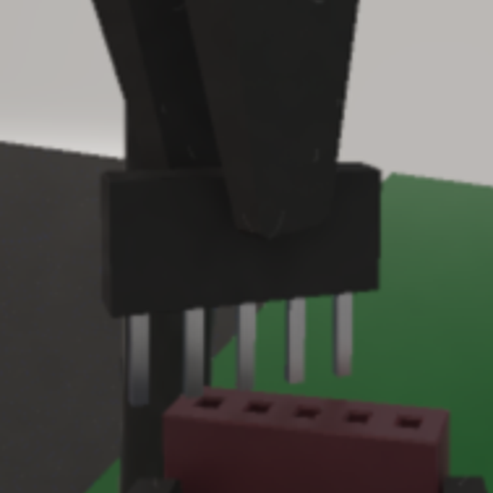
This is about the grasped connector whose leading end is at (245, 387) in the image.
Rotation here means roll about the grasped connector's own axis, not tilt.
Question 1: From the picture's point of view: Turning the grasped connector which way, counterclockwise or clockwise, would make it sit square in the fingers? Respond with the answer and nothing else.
Counterclockwise
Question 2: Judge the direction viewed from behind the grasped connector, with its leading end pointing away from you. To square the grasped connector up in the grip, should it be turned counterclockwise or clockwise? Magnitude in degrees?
22° counterclockwise
